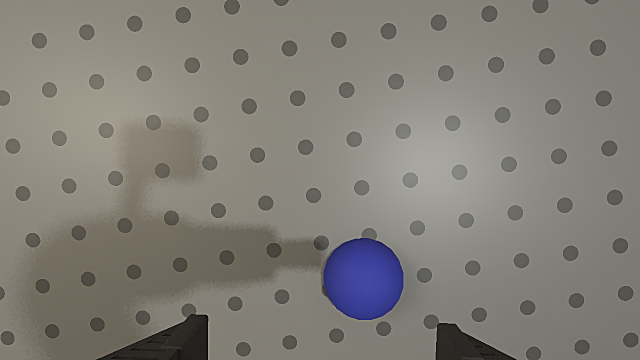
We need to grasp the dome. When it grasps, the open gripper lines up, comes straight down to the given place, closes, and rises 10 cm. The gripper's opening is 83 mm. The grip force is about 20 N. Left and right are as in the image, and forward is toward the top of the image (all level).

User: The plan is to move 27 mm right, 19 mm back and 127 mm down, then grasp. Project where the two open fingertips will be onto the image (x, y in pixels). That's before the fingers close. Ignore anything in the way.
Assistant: [305, 271] and [414, 275]

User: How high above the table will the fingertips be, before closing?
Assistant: 16 mm

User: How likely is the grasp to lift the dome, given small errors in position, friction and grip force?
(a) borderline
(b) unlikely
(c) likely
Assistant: a
